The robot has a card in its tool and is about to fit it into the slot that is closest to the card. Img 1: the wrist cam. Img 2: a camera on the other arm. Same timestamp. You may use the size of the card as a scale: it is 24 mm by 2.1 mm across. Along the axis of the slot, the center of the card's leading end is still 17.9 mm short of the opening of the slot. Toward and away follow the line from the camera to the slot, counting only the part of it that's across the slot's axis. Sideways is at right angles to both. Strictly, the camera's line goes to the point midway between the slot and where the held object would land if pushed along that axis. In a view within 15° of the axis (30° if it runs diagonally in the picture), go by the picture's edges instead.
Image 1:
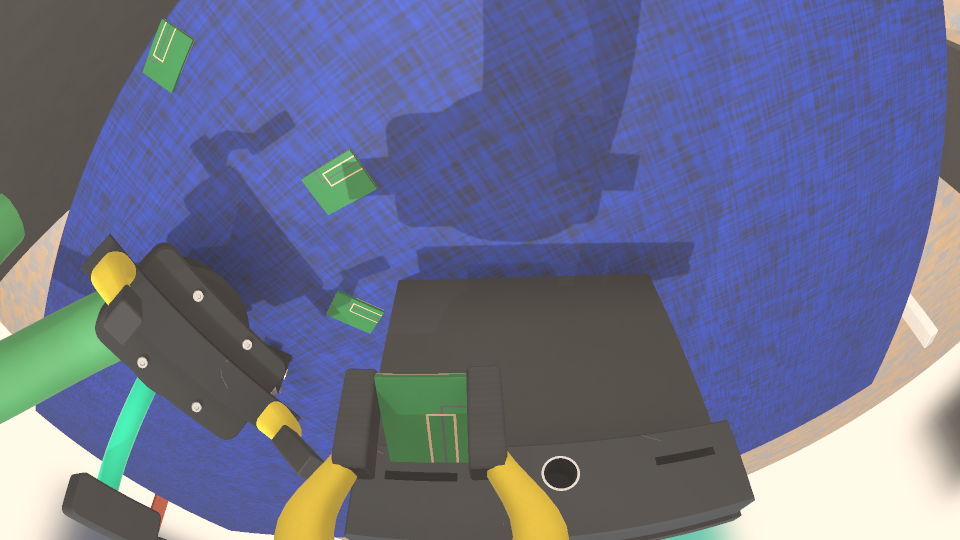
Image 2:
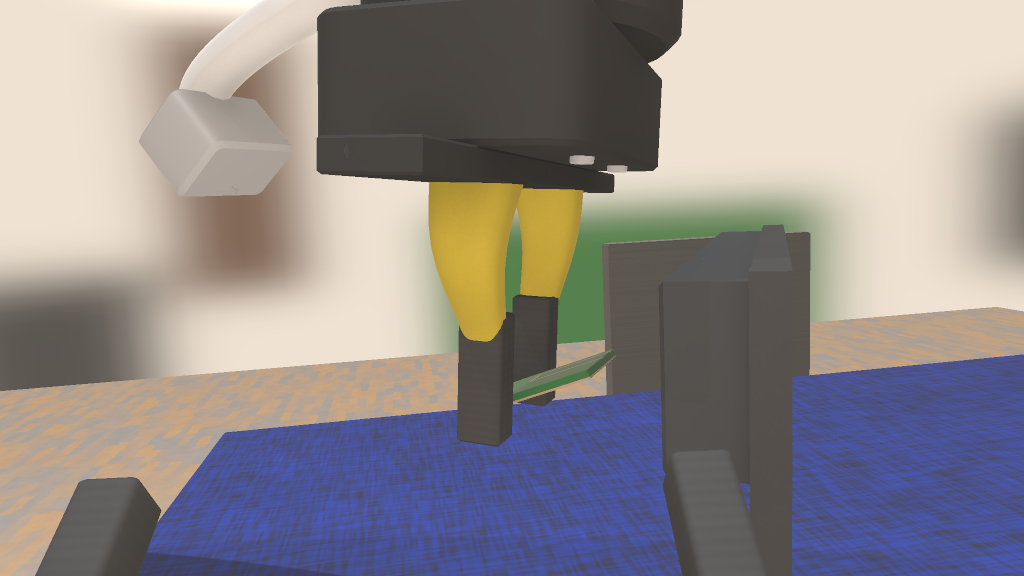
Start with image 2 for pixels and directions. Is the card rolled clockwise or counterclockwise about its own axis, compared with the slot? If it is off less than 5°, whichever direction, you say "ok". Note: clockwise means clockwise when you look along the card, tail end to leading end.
ok
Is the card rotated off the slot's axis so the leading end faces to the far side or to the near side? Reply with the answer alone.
near side
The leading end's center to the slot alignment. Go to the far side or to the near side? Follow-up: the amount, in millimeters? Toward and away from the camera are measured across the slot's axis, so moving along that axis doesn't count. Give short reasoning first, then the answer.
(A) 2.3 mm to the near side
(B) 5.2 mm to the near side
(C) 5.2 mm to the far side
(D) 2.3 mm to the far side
Image 2: leading end at (602, 362), slot at (678, 377)
Image 1: leading end at (430, 460), slot at (420, 476)
Let g be the gap along the axis, d the offset away from image 2's camera, and s the offset downward in image 2
s ≈ -2.7 mm
In image 2 it looks 17.1 mm out along the axis: 0.99 g - 0.13 d = 17.1
In image 1 it looks 4.6 mm across the axis (right is positive): 0.98 d + 0.19 s = 4.6
Solving: g = 18.0 mm, d = 5.2 mm
So: B
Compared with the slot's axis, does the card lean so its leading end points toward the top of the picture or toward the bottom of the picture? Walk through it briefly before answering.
Leading end at (602, 362)
20 mm back along its center line: (528, 387)
If it were straight, that would be at (522, 359)
The difference has a component of 27.2 px toward the bottom of the picture
At about 4.13 px/mm, that's 27.2 / 4.13 = 6.6 mm
Its tail end leans asin(6.6 / 20) = 19° that way, so its leading end points toward the top of the picture
So: up
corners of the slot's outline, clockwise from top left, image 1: (385, 470), (457, 472), (457, 481), (384, 479)
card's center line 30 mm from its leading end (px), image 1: (420, 381)
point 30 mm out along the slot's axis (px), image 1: (404, 439)
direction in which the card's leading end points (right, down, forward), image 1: [0.01, 0.94, 0.33]
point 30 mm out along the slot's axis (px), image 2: (546, 371)
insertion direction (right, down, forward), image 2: [0.93, 0.00, -0.36]
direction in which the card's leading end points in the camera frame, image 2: [0.86, -0.34, -0.39]
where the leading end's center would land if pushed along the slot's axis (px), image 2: (681, 365)
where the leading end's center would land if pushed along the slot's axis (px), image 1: (436, 480)
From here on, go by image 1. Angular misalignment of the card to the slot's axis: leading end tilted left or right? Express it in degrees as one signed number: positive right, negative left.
-8
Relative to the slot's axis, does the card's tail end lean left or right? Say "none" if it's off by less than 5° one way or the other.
right
